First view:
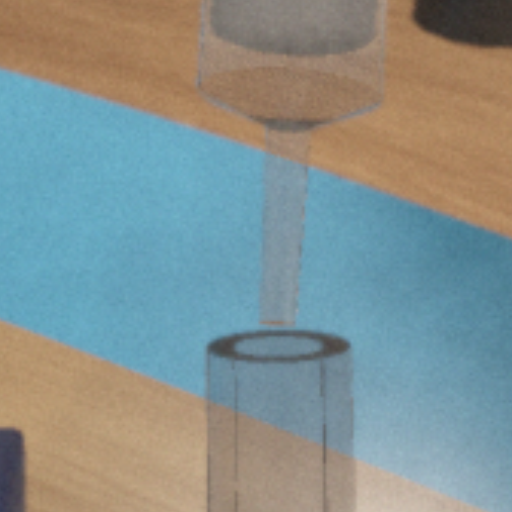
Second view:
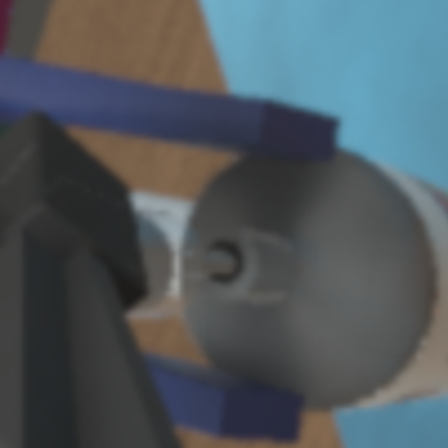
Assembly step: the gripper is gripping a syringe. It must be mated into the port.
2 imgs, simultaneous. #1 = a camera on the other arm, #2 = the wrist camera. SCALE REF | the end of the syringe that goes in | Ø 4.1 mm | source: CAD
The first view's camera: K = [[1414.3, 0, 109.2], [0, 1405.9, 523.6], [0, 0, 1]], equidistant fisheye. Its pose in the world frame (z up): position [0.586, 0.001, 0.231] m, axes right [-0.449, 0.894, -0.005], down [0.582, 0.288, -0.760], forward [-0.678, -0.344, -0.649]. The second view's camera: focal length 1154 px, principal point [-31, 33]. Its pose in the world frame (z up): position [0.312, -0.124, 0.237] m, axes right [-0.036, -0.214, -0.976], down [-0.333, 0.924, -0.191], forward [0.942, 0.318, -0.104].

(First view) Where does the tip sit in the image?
[276, 323]

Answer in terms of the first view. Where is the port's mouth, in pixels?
[278, 346]

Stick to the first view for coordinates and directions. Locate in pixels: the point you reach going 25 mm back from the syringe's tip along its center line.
[291, 55]

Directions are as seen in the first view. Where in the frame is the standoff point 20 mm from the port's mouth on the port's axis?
[272, 133]

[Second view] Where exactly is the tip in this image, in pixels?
[227, 263]

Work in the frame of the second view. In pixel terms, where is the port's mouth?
[223, 262]

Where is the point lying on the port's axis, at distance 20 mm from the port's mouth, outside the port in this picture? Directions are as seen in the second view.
[173, 255]

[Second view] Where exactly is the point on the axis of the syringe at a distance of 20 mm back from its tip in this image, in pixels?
[161, 263]

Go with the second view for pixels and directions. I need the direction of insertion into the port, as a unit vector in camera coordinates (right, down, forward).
[0.58, 0.21, 0.79]

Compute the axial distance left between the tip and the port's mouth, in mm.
3 mm

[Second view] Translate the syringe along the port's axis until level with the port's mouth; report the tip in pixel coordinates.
[232, 264]

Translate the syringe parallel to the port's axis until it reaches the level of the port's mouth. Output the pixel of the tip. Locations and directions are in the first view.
[277, 351]

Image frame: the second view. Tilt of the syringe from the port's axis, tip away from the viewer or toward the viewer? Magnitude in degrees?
toward, 7.4°

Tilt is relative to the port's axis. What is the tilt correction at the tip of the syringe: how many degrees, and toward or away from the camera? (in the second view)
7.4° away from the camera

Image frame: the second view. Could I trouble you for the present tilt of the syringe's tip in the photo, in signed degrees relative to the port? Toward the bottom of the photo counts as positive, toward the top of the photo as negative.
-3.7°

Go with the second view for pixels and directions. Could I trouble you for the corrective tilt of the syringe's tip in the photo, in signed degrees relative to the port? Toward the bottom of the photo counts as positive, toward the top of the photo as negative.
+3.7°

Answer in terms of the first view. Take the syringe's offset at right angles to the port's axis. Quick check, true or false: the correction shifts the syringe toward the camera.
True

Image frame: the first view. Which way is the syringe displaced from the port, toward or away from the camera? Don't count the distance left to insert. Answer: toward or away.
away

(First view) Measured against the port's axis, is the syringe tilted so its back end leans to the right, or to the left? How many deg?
right, 4.9°

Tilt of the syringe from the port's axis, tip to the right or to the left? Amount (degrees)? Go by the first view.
left, 4.9°

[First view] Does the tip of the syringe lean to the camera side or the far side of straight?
It leans to the far side, by 6.7°.
